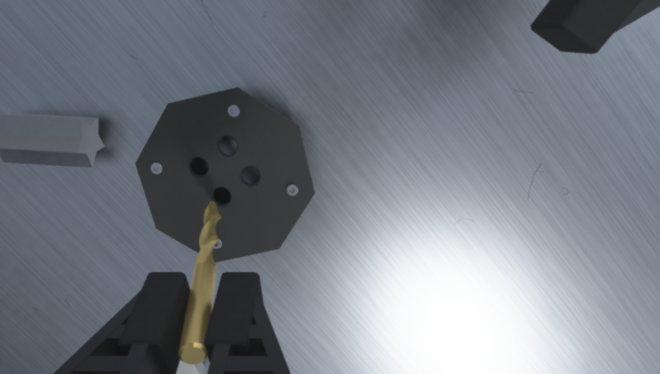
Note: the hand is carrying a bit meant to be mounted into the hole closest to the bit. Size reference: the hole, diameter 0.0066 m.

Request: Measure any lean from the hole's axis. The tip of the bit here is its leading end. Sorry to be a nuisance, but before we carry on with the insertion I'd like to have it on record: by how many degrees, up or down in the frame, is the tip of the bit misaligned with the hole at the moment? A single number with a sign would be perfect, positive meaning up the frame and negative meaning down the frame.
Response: +12°
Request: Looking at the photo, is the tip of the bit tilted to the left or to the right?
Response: To the left.
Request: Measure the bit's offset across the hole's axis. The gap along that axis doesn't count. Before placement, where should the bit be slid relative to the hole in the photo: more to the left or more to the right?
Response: It should be slid more to the right.
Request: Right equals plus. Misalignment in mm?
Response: -0.8 mm
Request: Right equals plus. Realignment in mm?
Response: 0.8 mm
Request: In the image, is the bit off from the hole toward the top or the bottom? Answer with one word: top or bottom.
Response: bottom
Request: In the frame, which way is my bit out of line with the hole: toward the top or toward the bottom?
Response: bottom
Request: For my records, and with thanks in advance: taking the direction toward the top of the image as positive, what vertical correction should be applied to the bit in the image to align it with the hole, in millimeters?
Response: +2.4 mm
